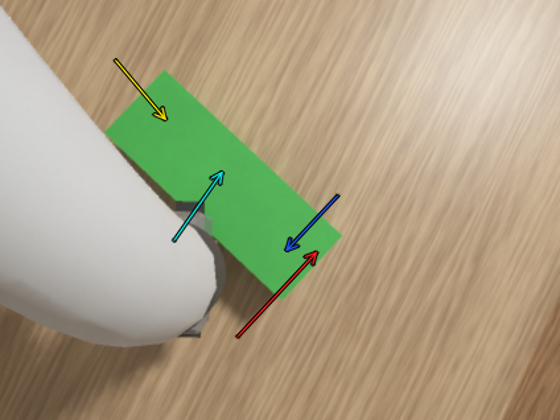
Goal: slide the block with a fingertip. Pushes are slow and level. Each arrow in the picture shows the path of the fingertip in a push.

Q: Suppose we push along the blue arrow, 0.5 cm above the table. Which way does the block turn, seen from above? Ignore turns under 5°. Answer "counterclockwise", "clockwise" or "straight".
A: clockwise
